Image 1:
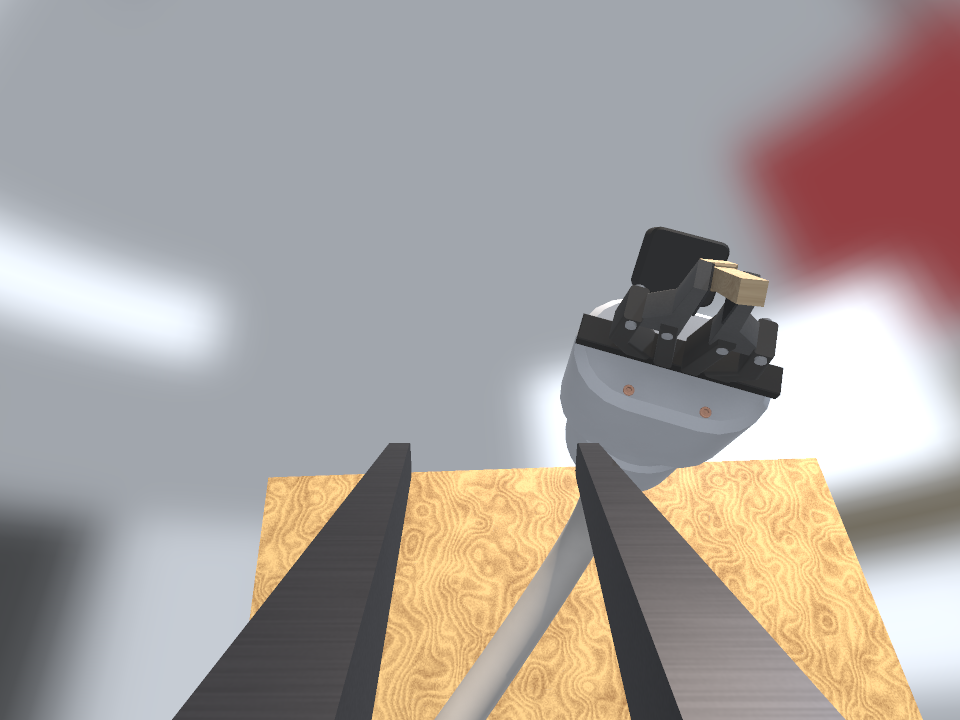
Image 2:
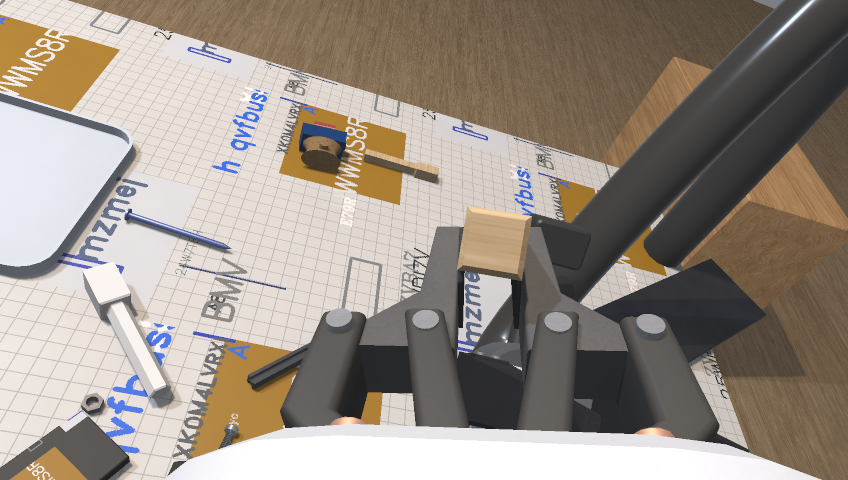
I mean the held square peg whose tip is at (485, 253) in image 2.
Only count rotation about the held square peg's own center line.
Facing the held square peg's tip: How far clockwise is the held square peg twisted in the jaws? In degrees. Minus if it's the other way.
-9
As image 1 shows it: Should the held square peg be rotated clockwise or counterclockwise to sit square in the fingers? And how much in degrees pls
9° clockwise
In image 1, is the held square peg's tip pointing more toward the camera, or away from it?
toward
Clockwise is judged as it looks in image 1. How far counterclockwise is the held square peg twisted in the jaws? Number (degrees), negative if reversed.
+9
